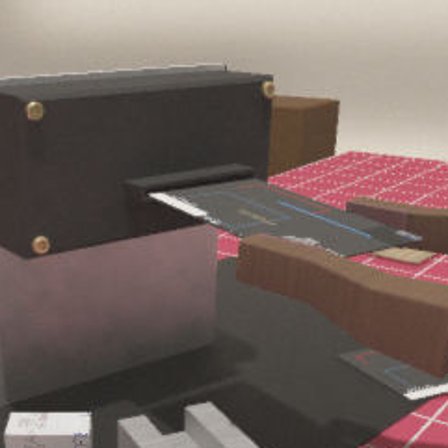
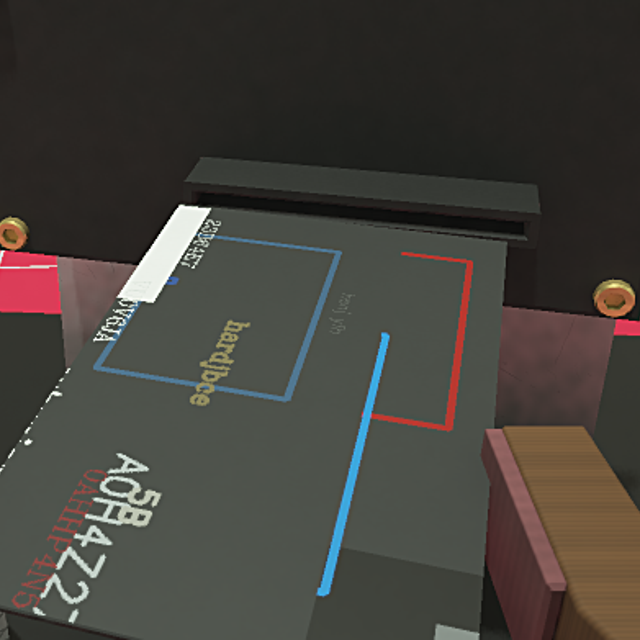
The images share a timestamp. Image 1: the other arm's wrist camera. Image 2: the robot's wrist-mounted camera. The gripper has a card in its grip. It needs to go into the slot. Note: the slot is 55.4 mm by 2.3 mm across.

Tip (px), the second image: (336, 223)
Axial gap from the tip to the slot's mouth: 4.4 mm

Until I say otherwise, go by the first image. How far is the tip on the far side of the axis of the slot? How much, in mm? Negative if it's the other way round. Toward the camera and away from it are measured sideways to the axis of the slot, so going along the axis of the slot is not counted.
-2.1

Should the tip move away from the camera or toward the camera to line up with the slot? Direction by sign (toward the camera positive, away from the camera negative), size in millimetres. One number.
-2.1

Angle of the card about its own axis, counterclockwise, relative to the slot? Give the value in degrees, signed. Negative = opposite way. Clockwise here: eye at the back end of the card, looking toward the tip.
-0.3
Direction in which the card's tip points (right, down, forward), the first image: [-0.52, -0.37, 0.77]
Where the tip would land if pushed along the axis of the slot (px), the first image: (196, 185)
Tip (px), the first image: (203, 187)
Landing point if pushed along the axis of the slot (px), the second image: (340, 213)

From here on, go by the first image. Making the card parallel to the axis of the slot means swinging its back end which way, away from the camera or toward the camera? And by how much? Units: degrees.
Away, 0.8°
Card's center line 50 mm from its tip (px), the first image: (289, 221)
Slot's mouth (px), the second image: (353, 214)
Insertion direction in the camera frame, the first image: [-0.55, -0.31, 0.78]
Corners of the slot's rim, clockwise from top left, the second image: (195, 193), (525, 223), (523, 236), (195, 205)
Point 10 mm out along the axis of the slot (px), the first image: (217, 188)
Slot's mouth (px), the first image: (201, 184)
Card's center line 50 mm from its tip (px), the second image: (265, 412)

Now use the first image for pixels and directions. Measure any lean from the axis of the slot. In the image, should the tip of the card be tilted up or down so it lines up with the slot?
down

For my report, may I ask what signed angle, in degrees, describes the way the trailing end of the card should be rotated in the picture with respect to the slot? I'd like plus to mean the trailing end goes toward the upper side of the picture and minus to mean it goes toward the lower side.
+4.1°
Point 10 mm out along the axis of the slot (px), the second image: (345, 239)
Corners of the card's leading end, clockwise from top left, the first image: (150, 193), (253, 178), (252, 180), (150, 196)

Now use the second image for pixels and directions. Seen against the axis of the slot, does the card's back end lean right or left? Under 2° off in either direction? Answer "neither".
neither

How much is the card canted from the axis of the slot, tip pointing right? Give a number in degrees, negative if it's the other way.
1.2
